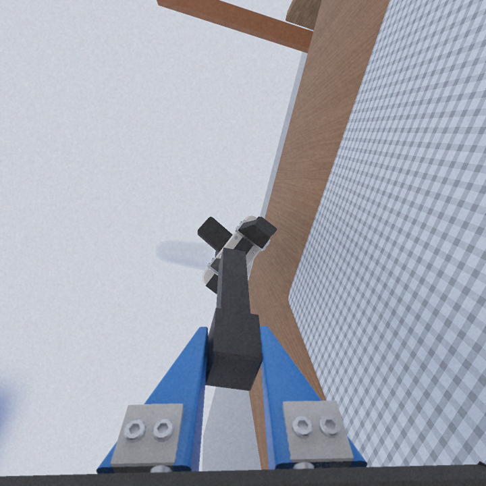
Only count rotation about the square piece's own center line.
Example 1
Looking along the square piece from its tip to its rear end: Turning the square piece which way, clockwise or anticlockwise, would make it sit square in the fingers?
Clockwise
